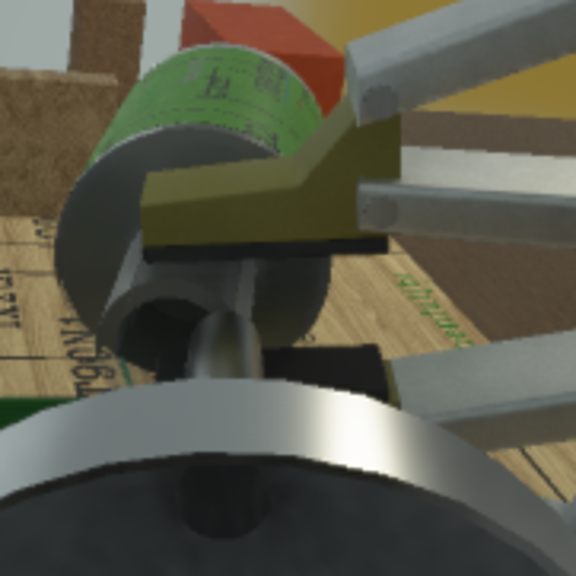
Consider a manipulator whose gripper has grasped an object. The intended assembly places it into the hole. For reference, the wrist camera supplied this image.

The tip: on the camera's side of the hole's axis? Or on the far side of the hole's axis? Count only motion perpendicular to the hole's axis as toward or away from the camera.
Camera's side
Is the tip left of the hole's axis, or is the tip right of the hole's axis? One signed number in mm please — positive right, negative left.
6.9
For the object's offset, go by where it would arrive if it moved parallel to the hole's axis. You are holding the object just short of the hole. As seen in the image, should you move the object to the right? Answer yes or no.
No
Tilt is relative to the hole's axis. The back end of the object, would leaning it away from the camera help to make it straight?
Yes
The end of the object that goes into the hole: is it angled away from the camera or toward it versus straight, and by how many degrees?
Away from the camera, 2°
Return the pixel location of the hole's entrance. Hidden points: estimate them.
(170, 349)
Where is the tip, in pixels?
(225, 344)
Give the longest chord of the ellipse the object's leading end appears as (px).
70
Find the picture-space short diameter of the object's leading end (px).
64
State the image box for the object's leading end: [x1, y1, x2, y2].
[190, 311, 259, 376]
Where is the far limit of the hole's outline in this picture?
(160, 399)
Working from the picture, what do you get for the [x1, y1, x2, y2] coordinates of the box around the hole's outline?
[114, 297, 226, 400]
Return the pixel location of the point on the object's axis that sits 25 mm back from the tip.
(224, 436)
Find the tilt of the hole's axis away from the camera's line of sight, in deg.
26
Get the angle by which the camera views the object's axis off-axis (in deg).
24
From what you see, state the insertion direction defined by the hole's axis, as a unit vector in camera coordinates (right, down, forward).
[0.01, -0.27, 0.96]
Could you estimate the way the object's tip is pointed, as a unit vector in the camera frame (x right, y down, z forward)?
[-0.05, -0.25, 0.97]
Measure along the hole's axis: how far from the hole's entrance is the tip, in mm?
2.4 mm
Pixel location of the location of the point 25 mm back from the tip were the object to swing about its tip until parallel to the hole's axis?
(209, 440)
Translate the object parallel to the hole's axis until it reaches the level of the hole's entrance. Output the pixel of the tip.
(226, 336)
